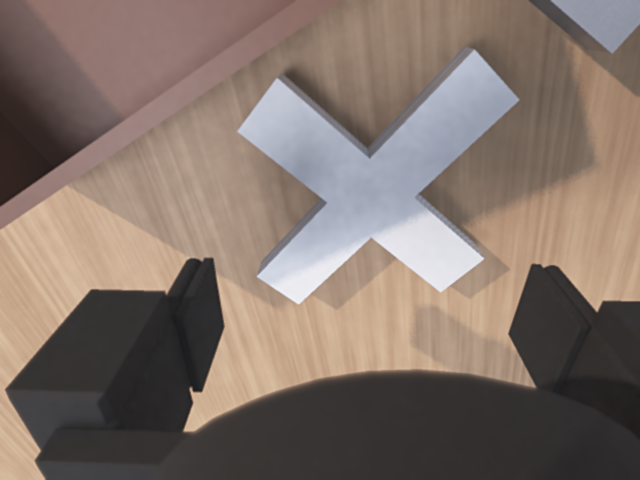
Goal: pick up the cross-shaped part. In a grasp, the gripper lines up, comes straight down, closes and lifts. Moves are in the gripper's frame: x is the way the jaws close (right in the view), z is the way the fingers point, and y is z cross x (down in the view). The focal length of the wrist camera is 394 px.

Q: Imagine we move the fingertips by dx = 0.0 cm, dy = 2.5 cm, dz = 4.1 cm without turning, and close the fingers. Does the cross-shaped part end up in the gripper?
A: No

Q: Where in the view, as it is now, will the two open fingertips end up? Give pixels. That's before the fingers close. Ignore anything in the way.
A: (255, 276) and (459, 281)

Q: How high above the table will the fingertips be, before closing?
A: 0.6 cm

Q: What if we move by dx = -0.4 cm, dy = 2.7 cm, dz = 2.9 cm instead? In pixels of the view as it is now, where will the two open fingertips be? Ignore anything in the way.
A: (238, 301) and (456, 306)

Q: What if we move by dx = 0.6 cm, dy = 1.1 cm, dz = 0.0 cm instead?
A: (245, 325) and (529, 332)
